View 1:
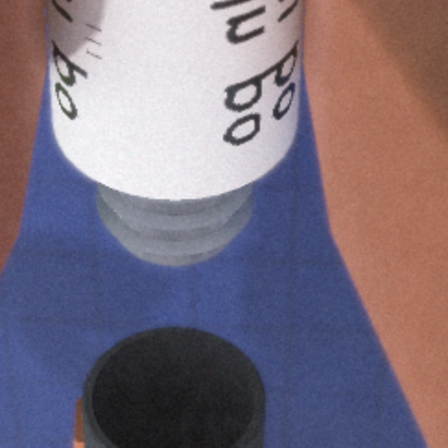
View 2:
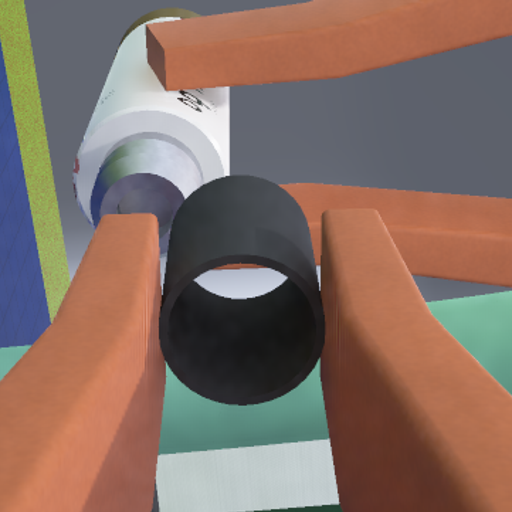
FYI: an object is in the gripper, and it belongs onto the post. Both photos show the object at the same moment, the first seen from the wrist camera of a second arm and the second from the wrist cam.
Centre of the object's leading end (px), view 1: [173, 396]
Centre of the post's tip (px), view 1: [175, 220]
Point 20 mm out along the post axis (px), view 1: [175, 343]
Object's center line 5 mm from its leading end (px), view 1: [173, 425]
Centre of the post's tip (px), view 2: [144, 215]
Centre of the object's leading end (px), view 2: [239, 241]
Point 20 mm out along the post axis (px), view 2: [134, 267]
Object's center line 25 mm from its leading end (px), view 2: [241, 318]
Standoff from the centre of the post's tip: 12 mm
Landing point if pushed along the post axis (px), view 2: [239, 212]
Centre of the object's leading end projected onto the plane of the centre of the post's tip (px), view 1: [173, 320]
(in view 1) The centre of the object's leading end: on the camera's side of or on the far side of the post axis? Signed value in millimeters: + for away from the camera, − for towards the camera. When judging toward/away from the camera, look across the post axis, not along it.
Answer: -14
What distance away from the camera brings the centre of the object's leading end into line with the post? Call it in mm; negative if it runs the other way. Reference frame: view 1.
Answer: 14
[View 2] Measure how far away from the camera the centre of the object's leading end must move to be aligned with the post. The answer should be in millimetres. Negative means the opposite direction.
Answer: 2
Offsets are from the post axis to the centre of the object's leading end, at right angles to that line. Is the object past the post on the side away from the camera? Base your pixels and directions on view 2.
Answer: No
